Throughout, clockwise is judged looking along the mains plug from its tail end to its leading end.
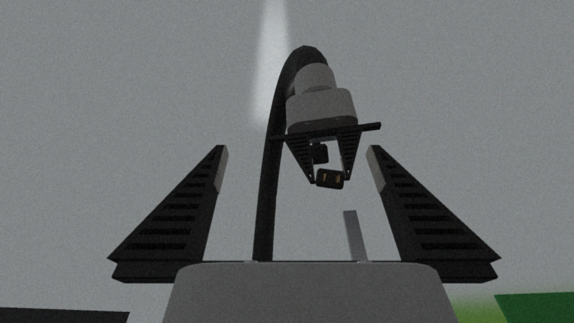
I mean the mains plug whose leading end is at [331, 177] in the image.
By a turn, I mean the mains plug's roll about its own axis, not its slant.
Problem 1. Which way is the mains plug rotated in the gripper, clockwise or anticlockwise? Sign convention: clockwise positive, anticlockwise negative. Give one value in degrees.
-14
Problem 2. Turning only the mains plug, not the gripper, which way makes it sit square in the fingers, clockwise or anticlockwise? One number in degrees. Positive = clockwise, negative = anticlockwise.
14
